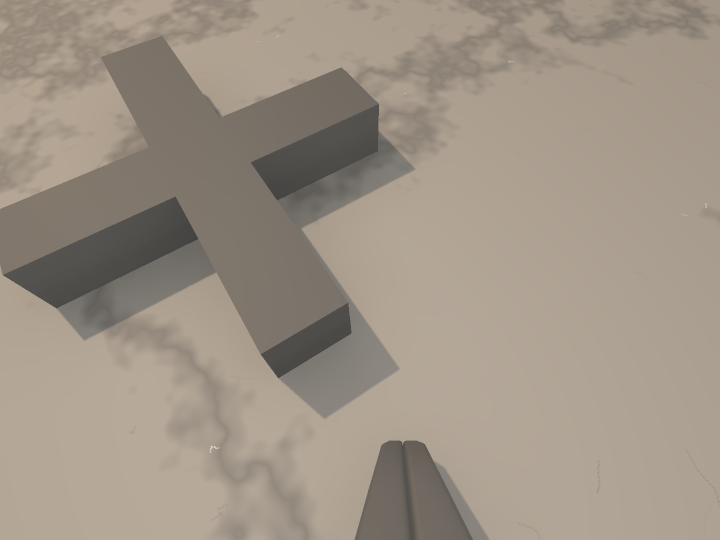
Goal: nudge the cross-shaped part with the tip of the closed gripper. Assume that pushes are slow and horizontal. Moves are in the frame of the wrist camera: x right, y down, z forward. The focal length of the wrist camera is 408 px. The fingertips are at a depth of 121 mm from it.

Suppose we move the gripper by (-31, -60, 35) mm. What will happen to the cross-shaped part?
It slides, and turns counterclockwise by about 5° (seen from above).
